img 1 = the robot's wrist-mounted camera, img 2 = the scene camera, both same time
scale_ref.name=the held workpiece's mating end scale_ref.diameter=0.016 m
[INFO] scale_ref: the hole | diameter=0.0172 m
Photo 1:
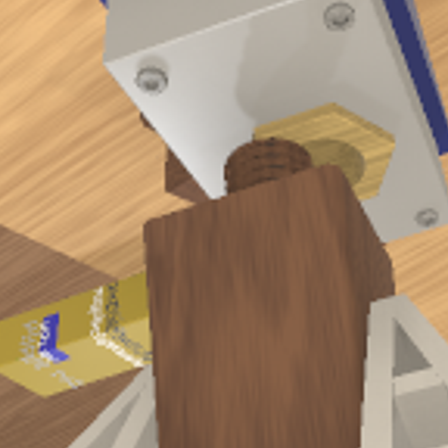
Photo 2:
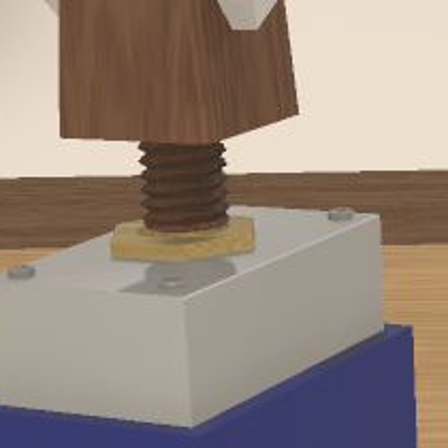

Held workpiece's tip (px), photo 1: (268, 165)
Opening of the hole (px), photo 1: (319, 170)
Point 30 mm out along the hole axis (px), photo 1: (339, 310)
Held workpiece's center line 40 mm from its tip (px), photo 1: (287, 373)
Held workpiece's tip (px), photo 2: (186, 223)
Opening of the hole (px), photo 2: (182, 228)
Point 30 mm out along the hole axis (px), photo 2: (171, 62)
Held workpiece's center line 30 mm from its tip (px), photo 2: (175, 53)
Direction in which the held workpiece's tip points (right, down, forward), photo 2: [0.06, 0.94, 0.33]
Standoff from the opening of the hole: 3.0 mm
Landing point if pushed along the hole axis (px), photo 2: (188, 240)
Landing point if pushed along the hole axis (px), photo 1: (267, 152)

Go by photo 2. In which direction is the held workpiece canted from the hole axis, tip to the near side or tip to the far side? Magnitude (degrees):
0°

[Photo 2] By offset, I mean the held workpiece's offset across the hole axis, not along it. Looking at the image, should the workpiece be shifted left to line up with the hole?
Yes

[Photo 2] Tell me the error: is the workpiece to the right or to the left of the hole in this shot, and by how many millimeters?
To the right, 0.8 millimeters

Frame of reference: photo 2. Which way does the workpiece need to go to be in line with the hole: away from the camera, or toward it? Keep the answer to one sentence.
It needs to go away from the camera.

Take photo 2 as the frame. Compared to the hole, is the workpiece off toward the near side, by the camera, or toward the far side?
Toward the near side, 11.1 mm.
